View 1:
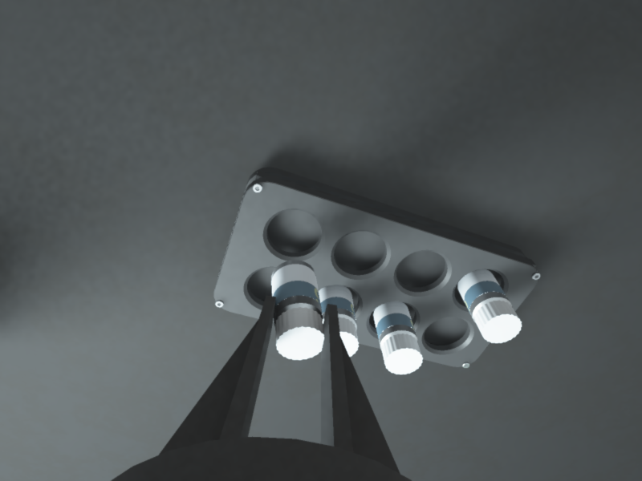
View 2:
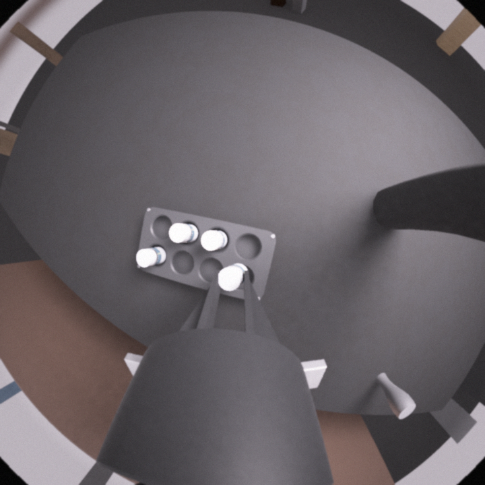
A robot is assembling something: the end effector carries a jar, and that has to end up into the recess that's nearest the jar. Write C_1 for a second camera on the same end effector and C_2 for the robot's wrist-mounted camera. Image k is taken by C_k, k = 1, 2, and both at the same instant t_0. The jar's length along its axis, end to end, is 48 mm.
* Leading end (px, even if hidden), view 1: (293, 274)
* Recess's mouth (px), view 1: (294, 236)
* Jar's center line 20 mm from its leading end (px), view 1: (296, 300)
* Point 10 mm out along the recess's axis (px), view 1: (294, 245)
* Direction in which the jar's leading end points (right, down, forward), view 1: [-0.12, -0.59, 0.80]
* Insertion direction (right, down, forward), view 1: [-0.04, -0.53, 0.85]
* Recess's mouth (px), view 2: (241, 278)
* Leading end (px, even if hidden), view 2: (238, 273)
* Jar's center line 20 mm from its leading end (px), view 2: (235, 275)
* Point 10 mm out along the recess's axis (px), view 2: (240, 279)
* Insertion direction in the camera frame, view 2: [0.08, -0.03, 1.00]
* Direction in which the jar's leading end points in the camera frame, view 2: [0.17, 0.03, 0.98]
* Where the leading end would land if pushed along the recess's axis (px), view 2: (240, 270)
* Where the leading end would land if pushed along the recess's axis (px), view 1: (293, 251)

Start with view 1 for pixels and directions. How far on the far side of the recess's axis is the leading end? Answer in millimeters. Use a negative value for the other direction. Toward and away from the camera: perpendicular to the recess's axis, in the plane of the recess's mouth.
10.6

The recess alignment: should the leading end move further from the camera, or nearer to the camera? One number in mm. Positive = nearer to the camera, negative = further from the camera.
10.6

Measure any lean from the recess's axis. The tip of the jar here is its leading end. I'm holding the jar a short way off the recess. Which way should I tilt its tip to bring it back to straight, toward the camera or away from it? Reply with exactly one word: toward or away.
away

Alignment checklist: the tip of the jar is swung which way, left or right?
left

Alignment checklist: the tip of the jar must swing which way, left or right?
right
